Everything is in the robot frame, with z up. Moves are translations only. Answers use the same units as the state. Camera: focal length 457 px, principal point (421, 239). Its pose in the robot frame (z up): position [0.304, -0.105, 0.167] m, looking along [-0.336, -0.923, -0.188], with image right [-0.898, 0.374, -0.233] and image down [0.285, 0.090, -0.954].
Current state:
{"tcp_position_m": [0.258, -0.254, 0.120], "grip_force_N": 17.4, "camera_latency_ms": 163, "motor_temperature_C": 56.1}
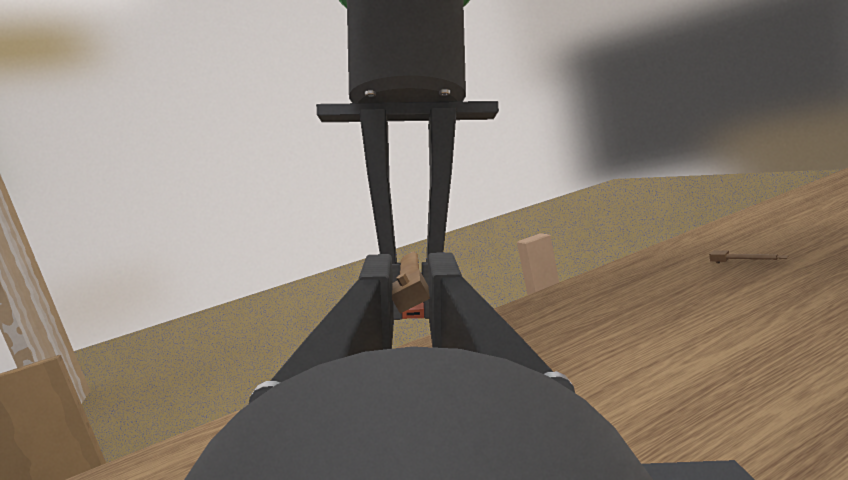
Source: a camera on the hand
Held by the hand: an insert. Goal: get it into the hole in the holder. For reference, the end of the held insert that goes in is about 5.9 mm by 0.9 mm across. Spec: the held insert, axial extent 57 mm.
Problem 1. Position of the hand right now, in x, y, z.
[0.258, -0.254, 0.120]
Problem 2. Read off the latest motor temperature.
56.1 C
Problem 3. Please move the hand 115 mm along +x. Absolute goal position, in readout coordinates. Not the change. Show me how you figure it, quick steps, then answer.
Now at [0.258, -0.254, 0.120]
Move by [0.115, 0.000, 0.000]
x: 0.258 + 0.115 = 0.373
y: -0.254 + 0.000 = -0.254
z: 0.120 + 0.000 = 0.120
Answer: [0.373, -0.254, 0.120]
